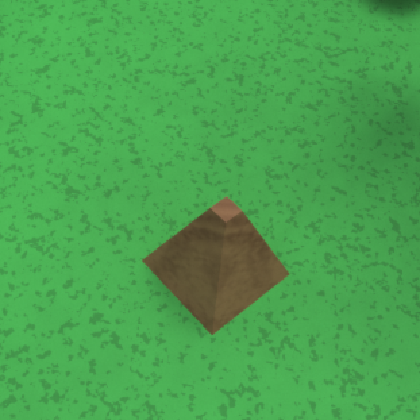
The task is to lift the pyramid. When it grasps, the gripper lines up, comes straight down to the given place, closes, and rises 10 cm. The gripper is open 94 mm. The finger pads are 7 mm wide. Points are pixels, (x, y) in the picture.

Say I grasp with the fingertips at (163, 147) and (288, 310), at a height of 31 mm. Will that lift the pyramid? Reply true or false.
true
